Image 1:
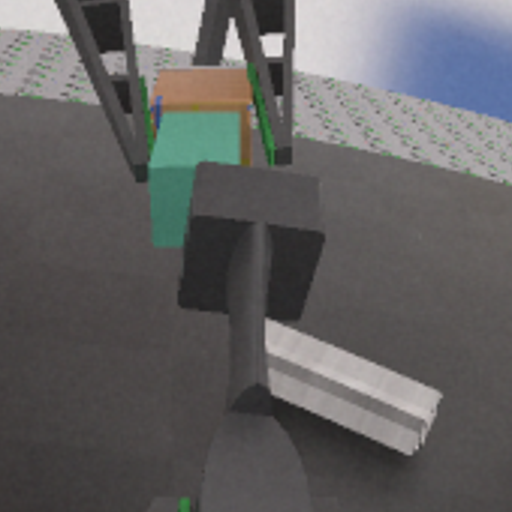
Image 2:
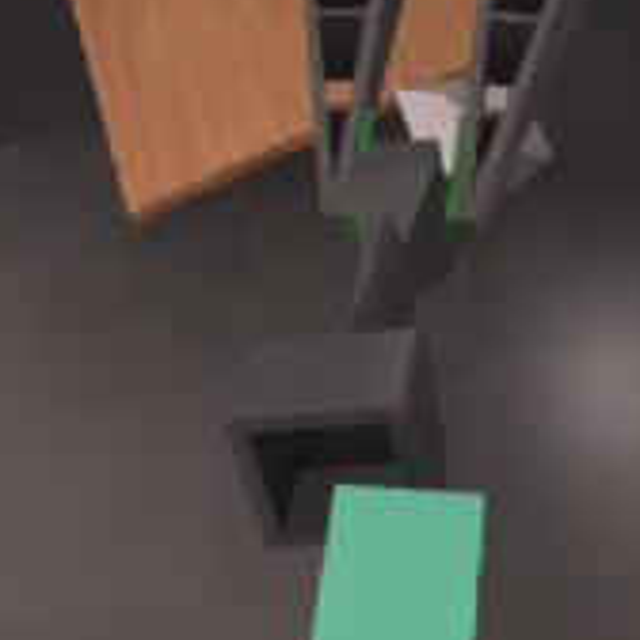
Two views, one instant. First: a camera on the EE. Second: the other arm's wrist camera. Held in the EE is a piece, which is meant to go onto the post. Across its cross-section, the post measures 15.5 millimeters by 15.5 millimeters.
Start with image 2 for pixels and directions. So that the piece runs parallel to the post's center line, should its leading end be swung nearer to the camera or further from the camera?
Further
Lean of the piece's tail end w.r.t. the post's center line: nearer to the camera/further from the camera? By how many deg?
Further, 16°
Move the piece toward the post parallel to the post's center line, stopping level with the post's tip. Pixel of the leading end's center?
(325, 518)
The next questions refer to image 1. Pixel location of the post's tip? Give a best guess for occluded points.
(194, 206)
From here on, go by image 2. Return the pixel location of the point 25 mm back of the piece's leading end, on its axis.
(365, 355)
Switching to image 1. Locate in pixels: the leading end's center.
(249, 214)
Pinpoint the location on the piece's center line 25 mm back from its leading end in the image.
(247, 318)
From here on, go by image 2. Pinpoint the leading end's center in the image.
(331, 482)
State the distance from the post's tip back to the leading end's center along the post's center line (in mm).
5 mm
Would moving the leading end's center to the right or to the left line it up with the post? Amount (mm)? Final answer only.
Right, 9 mm
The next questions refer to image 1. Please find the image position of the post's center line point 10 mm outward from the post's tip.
(192, 229)
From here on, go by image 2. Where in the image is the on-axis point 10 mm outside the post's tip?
(420, 451)
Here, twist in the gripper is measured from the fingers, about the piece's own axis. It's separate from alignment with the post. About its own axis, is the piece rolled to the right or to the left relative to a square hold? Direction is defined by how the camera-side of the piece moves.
Left
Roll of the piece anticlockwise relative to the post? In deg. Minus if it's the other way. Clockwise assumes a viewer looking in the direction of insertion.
-10
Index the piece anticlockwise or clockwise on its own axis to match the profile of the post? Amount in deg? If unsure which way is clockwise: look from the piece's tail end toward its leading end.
Anticlockwise, 10°
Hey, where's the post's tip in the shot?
(412, 526)
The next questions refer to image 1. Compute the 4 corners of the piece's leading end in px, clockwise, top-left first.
(196, 158), (323, 176), (297, 266), (181, 251)
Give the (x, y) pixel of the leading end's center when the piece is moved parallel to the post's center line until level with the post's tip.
(249, 204)
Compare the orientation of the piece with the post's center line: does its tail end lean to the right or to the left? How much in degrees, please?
0°
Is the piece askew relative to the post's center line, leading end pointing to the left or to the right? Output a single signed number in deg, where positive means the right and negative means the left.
0
